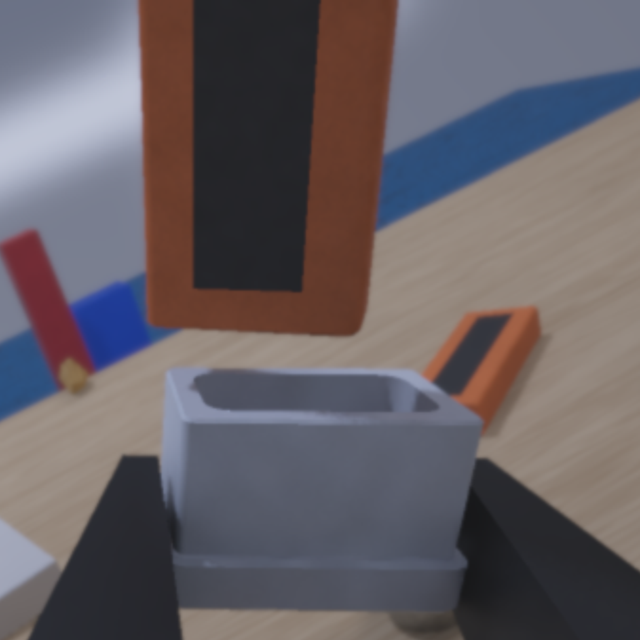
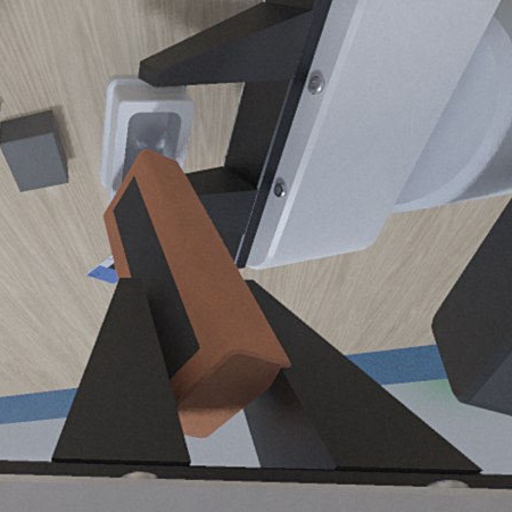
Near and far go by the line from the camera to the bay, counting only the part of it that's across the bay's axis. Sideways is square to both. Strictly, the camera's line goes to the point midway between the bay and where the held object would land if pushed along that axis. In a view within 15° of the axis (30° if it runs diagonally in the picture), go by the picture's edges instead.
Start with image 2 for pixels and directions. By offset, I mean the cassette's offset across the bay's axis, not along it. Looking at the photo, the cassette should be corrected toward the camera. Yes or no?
Yes

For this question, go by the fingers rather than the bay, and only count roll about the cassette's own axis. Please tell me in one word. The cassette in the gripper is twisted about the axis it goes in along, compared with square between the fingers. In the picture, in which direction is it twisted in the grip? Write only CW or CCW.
CW

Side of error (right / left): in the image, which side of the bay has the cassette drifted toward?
Left

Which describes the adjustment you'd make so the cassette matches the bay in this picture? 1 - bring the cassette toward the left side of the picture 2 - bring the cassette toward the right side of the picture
2

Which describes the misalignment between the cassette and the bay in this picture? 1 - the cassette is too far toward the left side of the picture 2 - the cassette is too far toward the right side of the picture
1

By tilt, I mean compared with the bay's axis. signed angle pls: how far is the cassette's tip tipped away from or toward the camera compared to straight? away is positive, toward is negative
-5°

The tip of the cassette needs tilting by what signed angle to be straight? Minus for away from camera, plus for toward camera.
-5°

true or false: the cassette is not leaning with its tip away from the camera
true

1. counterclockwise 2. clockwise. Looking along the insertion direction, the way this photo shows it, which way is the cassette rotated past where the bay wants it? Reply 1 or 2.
2

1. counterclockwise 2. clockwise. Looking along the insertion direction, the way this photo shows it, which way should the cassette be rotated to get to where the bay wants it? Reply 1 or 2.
1
